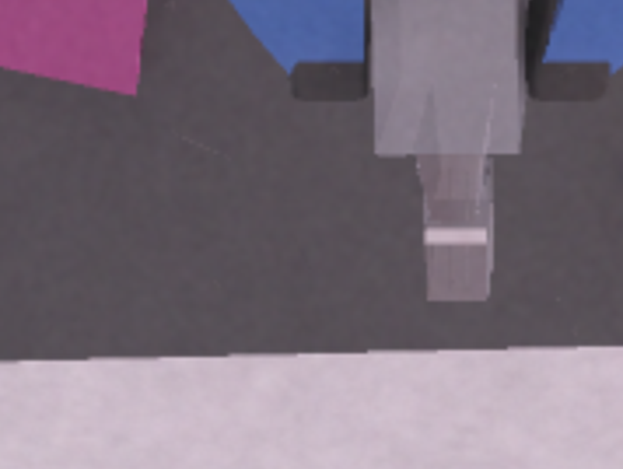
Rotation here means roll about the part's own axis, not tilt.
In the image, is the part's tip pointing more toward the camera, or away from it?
Away
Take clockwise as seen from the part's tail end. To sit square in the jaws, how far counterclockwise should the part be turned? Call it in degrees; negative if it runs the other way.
+10
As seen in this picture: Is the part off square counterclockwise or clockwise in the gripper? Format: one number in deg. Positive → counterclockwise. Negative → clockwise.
-10
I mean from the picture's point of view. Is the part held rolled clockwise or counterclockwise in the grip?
Clockwise
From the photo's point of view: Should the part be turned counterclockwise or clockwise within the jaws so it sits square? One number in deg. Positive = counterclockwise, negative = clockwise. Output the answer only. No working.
+10
